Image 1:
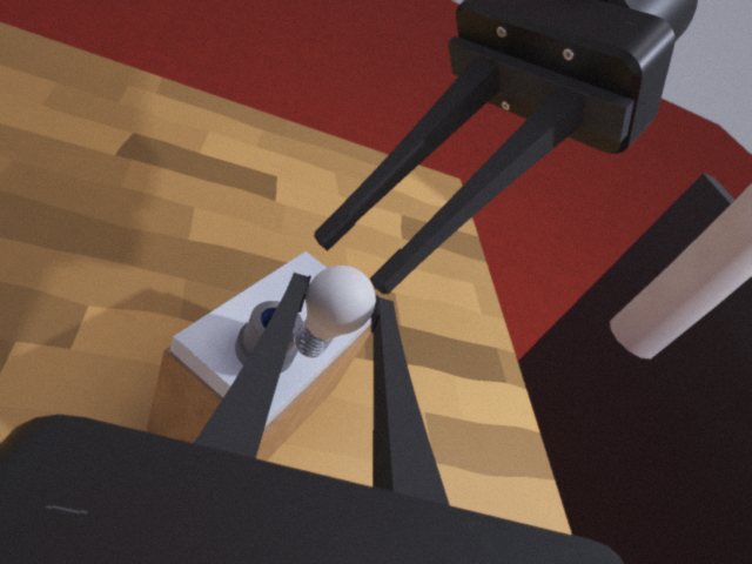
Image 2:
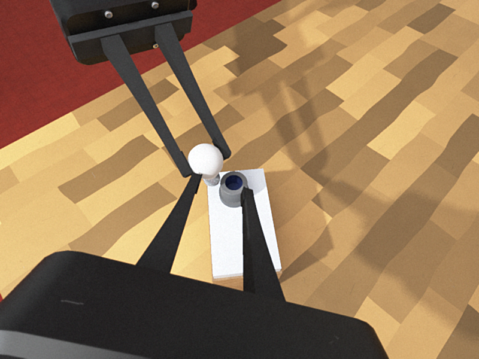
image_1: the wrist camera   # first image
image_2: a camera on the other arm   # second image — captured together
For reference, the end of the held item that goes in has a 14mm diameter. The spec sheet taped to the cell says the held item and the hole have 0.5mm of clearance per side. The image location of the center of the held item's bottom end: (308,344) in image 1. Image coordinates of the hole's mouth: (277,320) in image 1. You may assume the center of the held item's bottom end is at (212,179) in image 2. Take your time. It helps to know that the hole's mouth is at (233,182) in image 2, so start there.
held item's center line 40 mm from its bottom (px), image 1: (352,283)
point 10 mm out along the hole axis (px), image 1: (284,305)
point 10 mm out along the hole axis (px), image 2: (233,176)
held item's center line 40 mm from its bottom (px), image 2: (203,154)
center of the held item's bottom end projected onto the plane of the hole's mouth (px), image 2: (212,181)
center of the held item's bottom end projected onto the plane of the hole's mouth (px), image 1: (305,349)
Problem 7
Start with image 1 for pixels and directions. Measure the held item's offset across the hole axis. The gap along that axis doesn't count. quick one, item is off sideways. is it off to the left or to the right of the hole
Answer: to the right
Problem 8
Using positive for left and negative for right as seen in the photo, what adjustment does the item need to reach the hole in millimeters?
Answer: +16 mm
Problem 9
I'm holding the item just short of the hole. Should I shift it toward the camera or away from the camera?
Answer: I should shift it away from the camera.
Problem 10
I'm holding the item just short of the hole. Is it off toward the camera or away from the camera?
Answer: It's off toward the camera.
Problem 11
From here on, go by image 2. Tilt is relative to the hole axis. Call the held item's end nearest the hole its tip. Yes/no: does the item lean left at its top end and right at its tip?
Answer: yes
